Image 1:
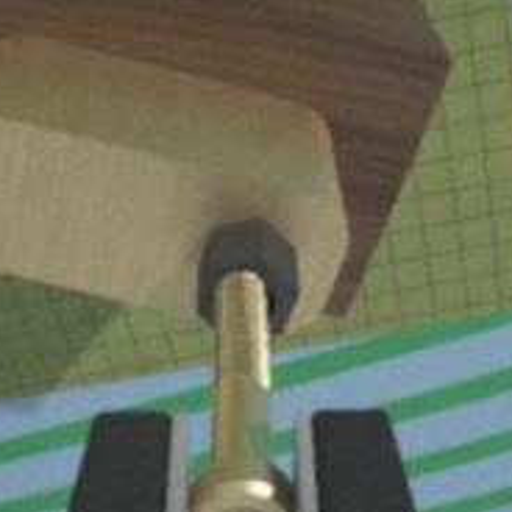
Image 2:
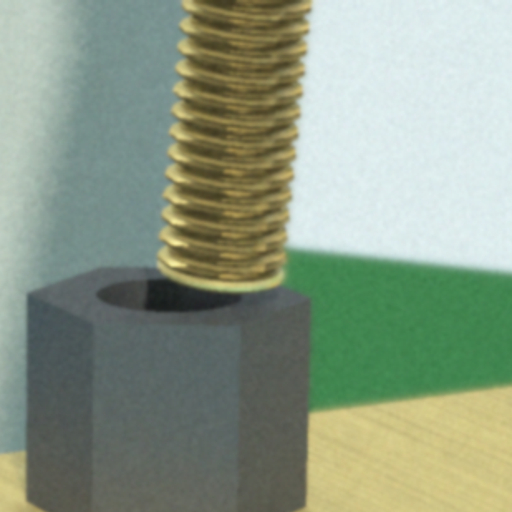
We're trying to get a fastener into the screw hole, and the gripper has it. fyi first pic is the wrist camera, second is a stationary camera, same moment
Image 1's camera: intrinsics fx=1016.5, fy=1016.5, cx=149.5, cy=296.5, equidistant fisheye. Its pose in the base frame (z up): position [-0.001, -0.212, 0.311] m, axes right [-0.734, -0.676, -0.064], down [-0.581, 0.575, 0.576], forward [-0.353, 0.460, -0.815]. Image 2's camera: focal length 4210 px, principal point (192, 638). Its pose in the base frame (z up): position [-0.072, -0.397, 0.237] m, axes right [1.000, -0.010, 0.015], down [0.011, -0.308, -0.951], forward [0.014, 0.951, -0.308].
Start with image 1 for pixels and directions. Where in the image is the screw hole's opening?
(247, 303)

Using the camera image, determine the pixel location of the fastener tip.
(241, 293)

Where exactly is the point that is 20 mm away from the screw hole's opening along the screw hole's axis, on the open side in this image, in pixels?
(249, 383)

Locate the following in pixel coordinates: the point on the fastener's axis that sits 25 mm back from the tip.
(241, 381)

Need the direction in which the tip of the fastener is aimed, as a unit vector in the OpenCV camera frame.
[0.07, -0.49, 0.87]

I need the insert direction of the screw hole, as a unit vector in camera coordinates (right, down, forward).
[0.06, -0.58, 0.81]

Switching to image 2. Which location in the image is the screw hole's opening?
(169, 295)

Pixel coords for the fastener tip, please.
(220, 274)

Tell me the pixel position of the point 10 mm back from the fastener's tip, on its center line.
(236, 113)

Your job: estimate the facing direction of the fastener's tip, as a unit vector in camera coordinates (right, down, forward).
[-0.09, 0.92, 0.37]

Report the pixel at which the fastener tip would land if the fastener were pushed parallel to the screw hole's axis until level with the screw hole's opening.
(219, 301)

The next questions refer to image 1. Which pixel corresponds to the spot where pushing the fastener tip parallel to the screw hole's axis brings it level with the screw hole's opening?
(241, 287)

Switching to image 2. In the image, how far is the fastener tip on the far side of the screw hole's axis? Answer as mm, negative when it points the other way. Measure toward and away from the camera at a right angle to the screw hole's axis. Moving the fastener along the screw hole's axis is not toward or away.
-1.4

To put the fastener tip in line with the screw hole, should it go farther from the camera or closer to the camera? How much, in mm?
1.4 mm farther

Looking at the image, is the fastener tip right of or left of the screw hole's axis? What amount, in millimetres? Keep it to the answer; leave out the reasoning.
3.1 mm right

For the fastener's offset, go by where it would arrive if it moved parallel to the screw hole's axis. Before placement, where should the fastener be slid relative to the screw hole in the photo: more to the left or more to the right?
It should be slid more to the left.

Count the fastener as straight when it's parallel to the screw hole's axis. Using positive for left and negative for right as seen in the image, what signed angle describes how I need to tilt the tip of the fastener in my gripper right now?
-5°

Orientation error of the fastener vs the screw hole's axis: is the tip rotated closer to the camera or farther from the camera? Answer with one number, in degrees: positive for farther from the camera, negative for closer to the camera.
4

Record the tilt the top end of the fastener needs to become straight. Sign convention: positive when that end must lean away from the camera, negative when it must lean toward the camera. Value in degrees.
4°

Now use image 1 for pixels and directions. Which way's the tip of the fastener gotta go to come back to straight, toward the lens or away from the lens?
Toward
